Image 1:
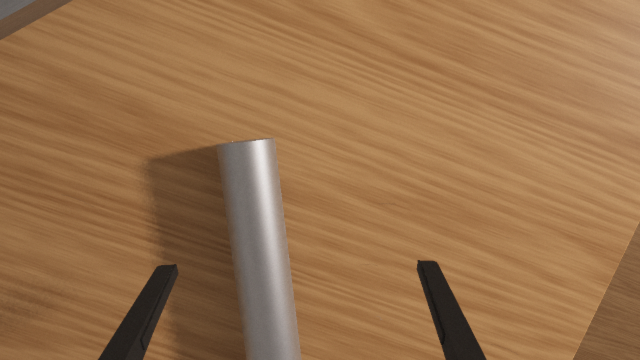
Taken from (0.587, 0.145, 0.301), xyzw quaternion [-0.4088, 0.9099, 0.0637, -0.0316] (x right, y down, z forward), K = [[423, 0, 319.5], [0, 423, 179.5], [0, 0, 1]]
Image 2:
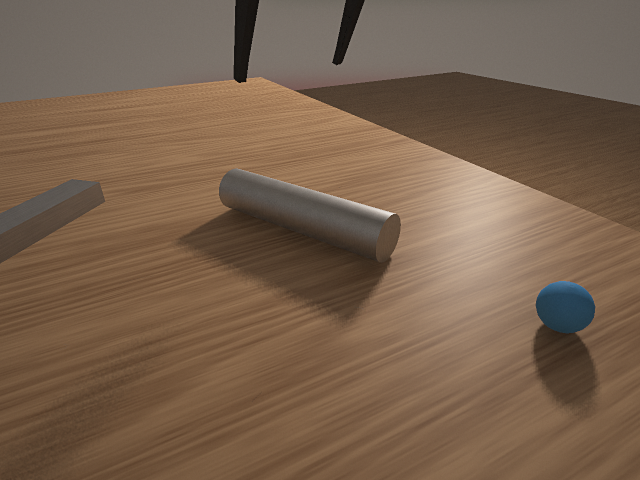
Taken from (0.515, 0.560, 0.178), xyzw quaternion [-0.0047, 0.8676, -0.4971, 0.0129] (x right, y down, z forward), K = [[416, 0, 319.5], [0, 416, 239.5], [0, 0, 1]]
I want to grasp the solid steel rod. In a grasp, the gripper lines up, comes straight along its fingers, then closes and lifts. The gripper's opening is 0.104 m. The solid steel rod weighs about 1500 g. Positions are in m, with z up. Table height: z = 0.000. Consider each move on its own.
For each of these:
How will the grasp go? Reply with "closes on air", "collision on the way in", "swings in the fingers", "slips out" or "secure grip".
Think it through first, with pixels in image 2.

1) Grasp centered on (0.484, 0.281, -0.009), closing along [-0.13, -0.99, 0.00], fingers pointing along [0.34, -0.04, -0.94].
Open fingertips: (366, 306) and (372, 233)
Their height above the table: -0.009 m
Way in: a finger hits the table at (375, 297).
Answer: collision on the way in

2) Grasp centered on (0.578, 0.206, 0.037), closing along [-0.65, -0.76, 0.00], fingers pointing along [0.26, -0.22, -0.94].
Open fingertips: (213, 195) and (301, 161)
Their height above the table: 0.037 m
Way in: clear.
The fingers overlap it by 0.003 m from their tips.
They meet a corner or a slope.
That's too steep for friction to hold.
Answer: slips out
